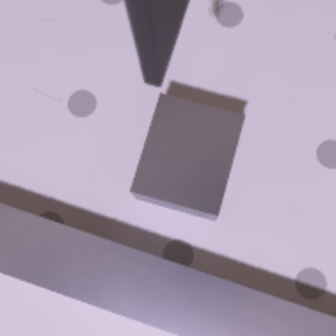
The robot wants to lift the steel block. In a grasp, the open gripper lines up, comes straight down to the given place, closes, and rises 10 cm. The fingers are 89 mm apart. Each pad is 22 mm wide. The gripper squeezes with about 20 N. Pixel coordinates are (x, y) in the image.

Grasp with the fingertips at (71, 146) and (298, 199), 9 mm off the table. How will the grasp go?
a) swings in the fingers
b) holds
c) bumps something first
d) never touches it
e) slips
b
